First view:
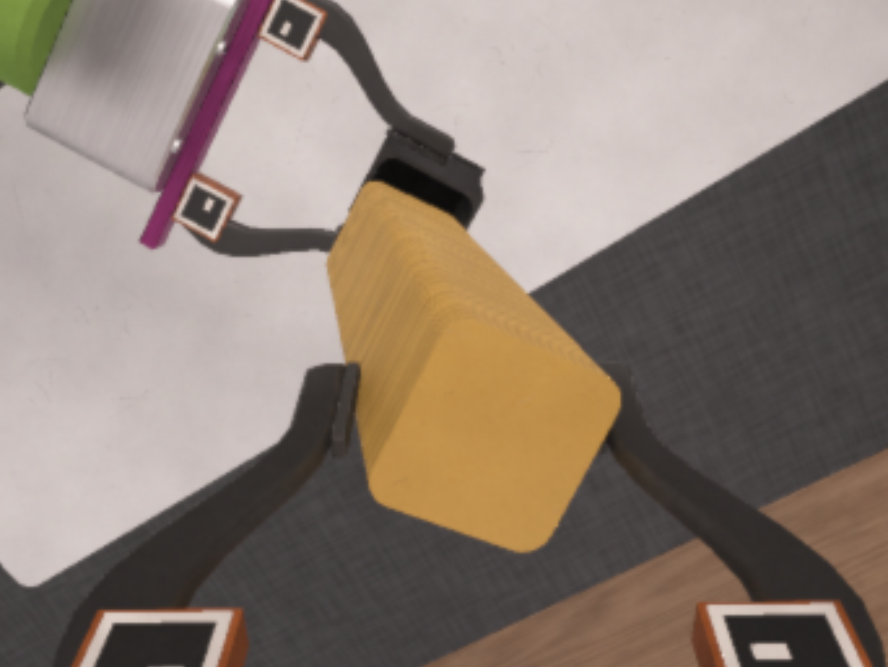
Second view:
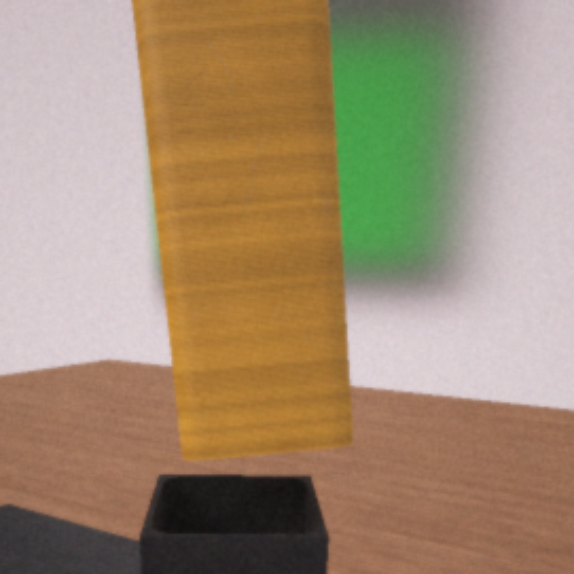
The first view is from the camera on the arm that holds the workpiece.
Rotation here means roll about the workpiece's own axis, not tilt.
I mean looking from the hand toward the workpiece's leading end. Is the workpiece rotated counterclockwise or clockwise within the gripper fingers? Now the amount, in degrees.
28° clockwise
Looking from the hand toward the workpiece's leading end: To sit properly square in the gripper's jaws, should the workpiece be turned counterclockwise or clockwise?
Counterclockwise
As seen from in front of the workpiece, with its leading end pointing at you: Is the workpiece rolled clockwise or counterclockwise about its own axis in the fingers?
Counterclockwise
